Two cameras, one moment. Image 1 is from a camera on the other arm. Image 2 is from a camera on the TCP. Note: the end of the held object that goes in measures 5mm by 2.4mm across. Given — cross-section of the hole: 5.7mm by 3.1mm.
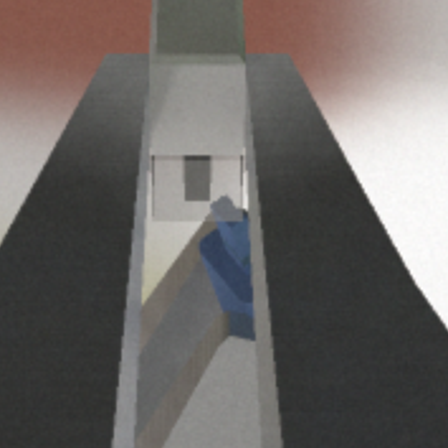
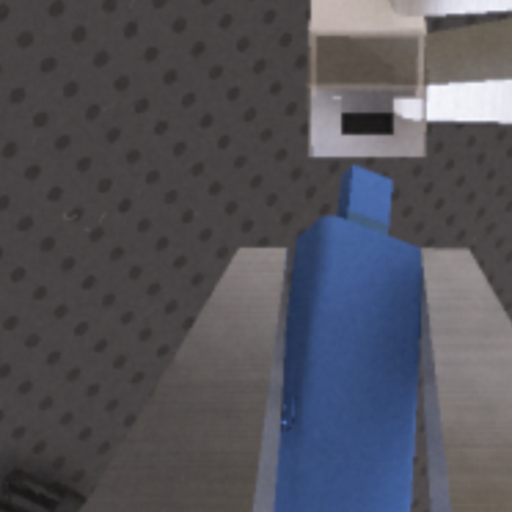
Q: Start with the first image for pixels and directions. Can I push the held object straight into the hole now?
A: Not yet. Swing the held object's tail end 14° left and 5° toward the camera, pivoting on its tip. Roll it 31° counterclockwise, as seen from its tail end. Move the held object 3.7 mm left. Then guide it straight in.

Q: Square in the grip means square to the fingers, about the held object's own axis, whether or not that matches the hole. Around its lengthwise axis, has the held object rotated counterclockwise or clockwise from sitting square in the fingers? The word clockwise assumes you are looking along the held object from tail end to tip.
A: Clockwise

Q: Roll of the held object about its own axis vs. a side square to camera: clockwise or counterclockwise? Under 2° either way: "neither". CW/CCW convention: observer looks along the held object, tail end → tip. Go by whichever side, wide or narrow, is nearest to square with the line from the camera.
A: Clockwise
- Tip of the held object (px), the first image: (228,210)
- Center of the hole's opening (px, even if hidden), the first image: (197,183)
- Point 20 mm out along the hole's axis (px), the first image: (197,300)
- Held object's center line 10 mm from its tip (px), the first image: (246,262)
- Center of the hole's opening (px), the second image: (367,123)
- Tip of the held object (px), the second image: (367,176)
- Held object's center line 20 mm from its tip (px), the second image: (351,345)
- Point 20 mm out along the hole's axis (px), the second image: (367,256)
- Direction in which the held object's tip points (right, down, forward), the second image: [0.08, -0.77, 0.63]
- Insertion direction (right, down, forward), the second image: [0.00, -0.60, 0.80]
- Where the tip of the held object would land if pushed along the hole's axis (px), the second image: (367,149)
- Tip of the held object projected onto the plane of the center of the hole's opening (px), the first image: (228,183)

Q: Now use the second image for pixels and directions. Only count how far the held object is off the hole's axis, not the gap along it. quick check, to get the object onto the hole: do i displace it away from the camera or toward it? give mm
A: toward the camera, 3.7 mm

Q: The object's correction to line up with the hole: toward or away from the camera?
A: Toward

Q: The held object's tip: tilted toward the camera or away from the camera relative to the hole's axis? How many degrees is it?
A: 14° toward

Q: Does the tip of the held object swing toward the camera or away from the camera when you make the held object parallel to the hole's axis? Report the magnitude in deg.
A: 14° away
